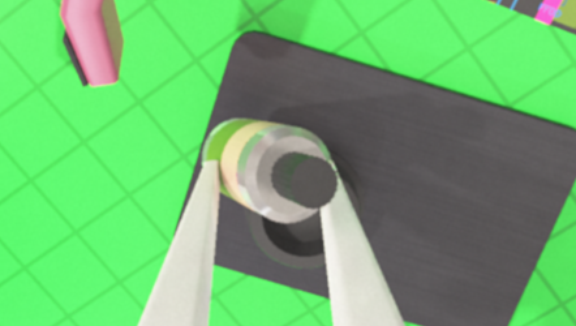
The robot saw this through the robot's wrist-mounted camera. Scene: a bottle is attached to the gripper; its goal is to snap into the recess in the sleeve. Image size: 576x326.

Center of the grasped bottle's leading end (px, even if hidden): x=237, y=156
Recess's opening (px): x=304, y=218
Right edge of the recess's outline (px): x=348, y=219
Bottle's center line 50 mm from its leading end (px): x=308, y=181
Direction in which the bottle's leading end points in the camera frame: [-0.31, 0.07, 0.95]
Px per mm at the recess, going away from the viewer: 3.1
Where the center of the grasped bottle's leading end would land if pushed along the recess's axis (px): x=239, y=145
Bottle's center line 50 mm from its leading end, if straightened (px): x=225, y=255
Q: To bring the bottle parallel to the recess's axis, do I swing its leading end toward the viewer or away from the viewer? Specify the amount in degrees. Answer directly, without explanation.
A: Toward, 18°
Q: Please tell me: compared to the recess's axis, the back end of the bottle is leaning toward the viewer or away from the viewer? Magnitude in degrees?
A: Toward, 18°
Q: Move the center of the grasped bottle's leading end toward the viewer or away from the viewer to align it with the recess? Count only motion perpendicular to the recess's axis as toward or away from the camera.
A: Away
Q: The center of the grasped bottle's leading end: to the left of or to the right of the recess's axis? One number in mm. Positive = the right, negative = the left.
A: -19.5
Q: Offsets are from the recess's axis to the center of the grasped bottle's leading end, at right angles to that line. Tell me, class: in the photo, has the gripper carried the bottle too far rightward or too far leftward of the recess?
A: It has carried it too far leftward.
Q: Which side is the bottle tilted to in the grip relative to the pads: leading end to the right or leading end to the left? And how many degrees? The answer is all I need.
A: Left, 20°
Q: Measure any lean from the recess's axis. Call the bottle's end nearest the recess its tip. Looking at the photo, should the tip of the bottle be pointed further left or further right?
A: It should be pointed further right.
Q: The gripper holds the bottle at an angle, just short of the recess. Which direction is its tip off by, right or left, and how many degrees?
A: Left, 20 degrees
